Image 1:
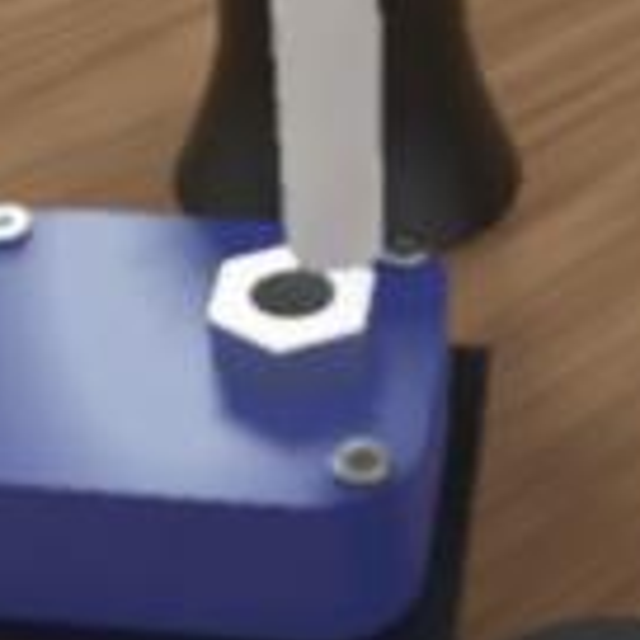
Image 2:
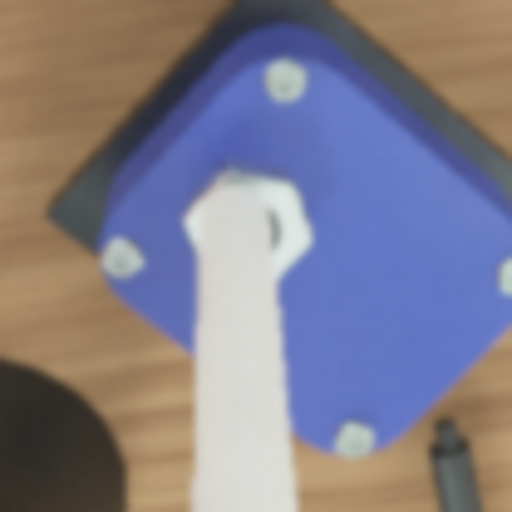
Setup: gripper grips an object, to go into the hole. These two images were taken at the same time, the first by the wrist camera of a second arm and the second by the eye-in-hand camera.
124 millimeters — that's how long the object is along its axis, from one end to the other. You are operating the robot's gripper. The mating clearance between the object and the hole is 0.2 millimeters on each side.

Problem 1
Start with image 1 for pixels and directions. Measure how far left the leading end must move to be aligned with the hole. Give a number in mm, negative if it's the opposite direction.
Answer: 4
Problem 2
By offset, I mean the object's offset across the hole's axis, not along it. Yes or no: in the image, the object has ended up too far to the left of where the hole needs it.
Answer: No
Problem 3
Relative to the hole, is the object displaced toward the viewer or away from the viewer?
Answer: Toward the viewer
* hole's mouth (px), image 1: (292, 293)
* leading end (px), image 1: (334, 246)
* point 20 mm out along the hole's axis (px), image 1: (283, 124)
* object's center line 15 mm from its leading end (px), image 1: (329, 113)
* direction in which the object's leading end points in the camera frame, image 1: [0.03, 0.77, 0.64]
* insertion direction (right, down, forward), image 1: [0.03, 0.77, 0.64]
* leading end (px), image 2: (234, 216)
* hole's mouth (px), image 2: (248, 231)
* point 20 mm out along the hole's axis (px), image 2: (251, 285)
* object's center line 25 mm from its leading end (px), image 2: (236, 287)
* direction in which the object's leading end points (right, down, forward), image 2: [-0.02, -0.31, 0.95]
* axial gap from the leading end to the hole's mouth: 8 mm
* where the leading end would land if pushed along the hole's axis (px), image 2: (233, 197)
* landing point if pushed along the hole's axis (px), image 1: (336, 311)
